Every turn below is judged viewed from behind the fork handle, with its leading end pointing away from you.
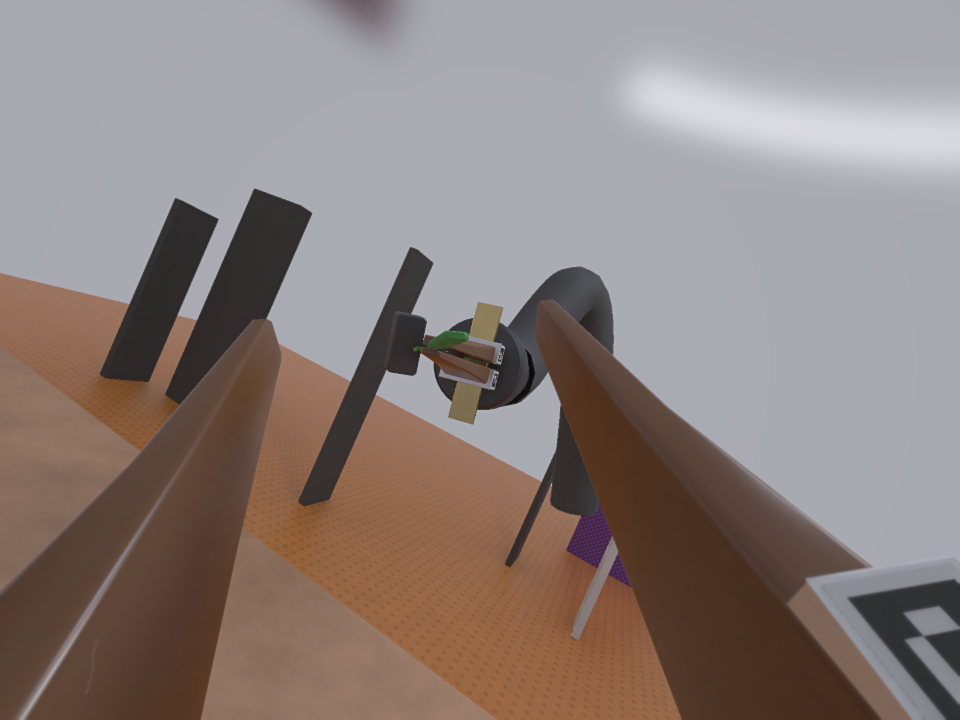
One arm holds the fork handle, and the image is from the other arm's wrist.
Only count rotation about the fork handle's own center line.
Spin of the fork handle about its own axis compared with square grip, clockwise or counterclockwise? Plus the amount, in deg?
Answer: 10° clockwise
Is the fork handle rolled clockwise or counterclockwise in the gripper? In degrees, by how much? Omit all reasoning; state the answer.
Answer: 10° clockwise
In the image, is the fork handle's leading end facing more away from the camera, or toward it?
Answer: toward
